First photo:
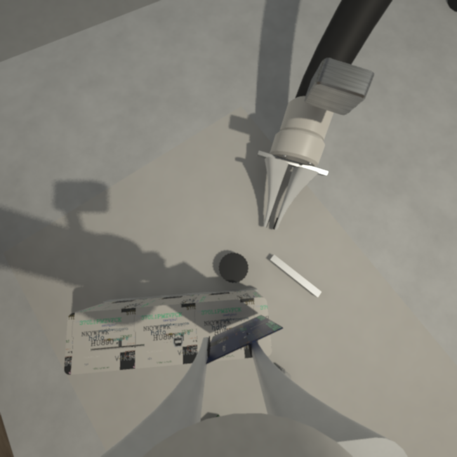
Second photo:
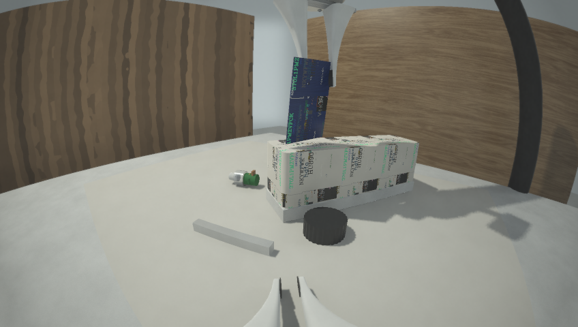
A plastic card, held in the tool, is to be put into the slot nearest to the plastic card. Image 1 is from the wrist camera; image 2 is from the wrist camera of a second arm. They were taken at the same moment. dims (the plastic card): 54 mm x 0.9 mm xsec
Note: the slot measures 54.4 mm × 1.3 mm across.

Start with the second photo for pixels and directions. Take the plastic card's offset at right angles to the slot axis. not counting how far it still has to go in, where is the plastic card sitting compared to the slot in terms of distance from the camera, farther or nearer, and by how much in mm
nearer, 11.1 mm

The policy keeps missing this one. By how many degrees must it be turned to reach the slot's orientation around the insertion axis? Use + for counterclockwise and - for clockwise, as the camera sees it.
-18°

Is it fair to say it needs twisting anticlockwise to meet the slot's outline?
No

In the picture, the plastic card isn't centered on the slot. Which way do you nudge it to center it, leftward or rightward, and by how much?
Leftward, 5.0 mm

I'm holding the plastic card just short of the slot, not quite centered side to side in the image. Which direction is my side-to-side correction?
Leftward.

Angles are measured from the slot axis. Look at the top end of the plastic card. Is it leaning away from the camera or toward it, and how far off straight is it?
Toward the camera, 8 degrees

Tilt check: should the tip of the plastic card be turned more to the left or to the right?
right

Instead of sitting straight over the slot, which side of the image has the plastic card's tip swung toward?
Left

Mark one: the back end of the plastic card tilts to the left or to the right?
right

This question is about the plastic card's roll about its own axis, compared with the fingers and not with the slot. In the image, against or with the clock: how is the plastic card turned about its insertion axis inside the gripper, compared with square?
against the clock
